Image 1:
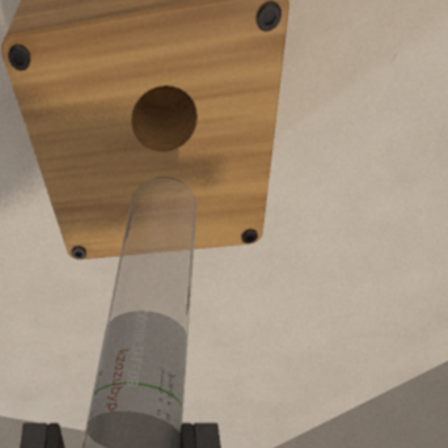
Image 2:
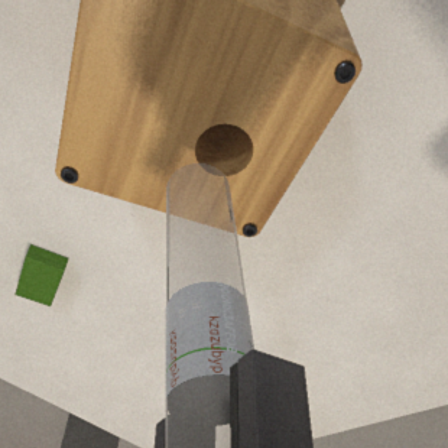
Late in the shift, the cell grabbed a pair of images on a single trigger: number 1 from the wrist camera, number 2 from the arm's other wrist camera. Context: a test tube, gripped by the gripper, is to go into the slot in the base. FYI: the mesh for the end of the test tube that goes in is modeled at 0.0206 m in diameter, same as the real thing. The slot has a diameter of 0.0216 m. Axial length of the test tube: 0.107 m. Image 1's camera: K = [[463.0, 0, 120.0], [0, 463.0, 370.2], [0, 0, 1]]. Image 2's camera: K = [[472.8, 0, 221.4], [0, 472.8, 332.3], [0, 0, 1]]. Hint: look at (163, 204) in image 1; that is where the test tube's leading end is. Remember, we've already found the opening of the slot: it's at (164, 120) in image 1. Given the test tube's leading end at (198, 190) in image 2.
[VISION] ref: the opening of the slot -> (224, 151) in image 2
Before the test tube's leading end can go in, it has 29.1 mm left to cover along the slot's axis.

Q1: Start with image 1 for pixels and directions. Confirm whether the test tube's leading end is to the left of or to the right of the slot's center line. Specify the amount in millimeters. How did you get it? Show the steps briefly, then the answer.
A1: Tip at (163, 204), slot at (164, 120)
Gap along the axis ≈ 29.1 mm
Pushed straight in, it lands at (163, 151)
Its miss has a component of 1.4 px left
Scale that way ≈ 3.0 px/mm
Offset = 1.4 / 3.0 = 0.5 mm
Answer: 0.5 mm left
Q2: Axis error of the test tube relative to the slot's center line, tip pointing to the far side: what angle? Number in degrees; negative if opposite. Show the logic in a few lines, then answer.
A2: If it were straight, the test tube would be seen about 37° from end-on
It's seen about 36° from end-on
Its back end leans 37 - 36 = 1° to the near side, so its tip points to the far side
Answer: 1
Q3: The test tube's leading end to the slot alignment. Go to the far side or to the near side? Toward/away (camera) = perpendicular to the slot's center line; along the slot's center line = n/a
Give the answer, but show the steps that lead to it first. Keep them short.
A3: Image 1: tip at (163, 204), slot at (164, 120)
Image 2: tip at (198, 190), slot at (224, 151)
Let g be the gap along the axis, d the offset away from image 1's camera, and s the offset to the right in image 1
s ≈ -0.5 mm
In image 1 it looks 23.0 mm out along the axis: 0.47 g + 0.88 d = 23.0
In image 2 it looks 11.4 mm out along the axis: 0.55 g - 0.41 d + 0.73 s = 11.4
Solving: g = 29.2 mm, d = 10.5 mm
Answer: Near side
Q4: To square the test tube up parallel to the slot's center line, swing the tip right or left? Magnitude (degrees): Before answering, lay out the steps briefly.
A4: Tip at (163, 204)
50 mm back along its center line: (147, 329)
If it were straight, that would be at (165, 331)
The difference has a component of 18.1 px left
At about 4.01 px/mm, that's 18.1 / 4.01 = 4.5 mm
Its back end leans asin(4.5 / 50) = 5° that way, so its tip points right
Answer: 5 degrees left
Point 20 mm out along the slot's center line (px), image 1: (164, 155)
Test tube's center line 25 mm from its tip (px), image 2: (201, 240)
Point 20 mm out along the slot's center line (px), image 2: (225, 185)
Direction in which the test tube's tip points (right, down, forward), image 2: [-0.07, -0.76, 0.64]
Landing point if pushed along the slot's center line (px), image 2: (198, 138)
